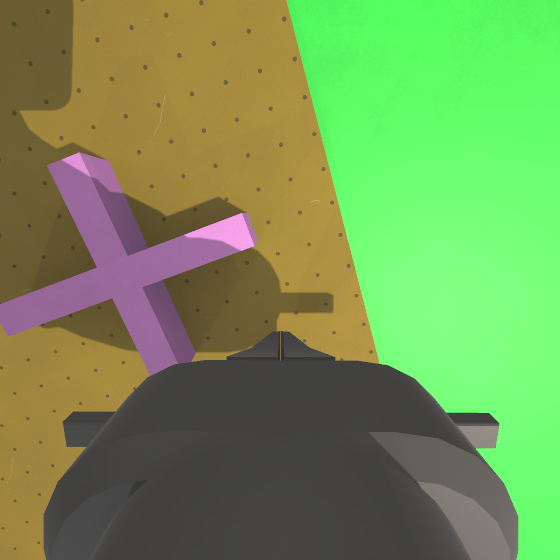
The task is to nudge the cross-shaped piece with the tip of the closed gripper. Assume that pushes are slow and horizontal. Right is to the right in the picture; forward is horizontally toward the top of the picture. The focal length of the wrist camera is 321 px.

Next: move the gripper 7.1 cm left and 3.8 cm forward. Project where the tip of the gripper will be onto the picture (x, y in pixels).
(127, 268)

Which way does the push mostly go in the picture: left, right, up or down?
left

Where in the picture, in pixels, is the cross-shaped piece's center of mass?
(131, 272)

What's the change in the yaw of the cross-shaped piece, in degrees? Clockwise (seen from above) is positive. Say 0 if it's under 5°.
0
